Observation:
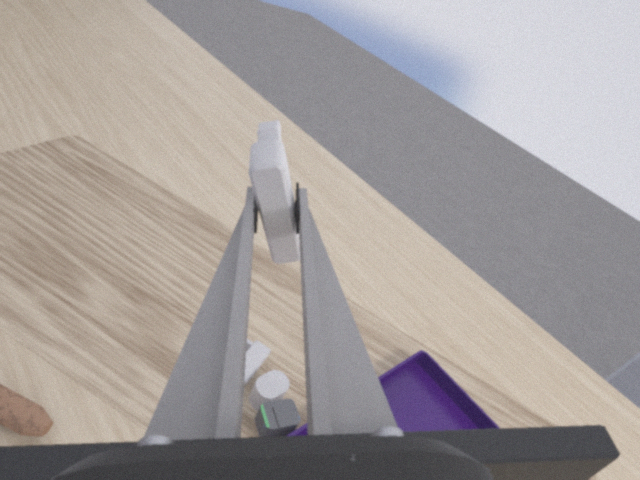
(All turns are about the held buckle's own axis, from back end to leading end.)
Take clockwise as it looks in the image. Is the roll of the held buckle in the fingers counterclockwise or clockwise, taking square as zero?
Counterclockwise

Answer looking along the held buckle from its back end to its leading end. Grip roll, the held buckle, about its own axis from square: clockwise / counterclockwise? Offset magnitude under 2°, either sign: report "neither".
Counterclockwise

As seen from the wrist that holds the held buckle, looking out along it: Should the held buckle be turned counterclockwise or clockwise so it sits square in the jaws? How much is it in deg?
Clockwise, 11°
